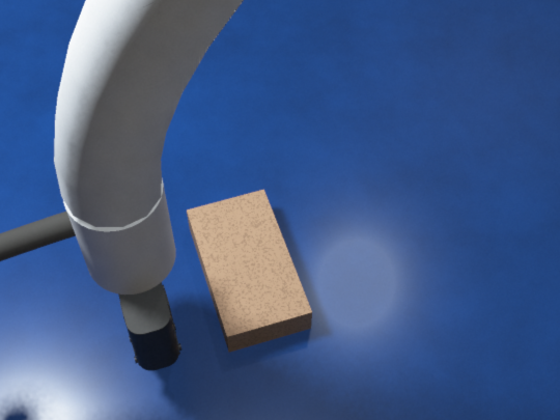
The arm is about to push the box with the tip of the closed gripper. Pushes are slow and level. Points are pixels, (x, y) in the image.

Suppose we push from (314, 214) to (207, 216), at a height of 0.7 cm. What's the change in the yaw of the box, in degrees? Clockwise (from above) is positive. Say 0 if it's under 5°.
-46

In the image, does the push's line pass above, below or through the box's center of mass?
Above it

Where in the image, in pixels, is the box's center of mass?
(247, 267)

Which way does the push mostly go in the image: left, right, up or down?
left
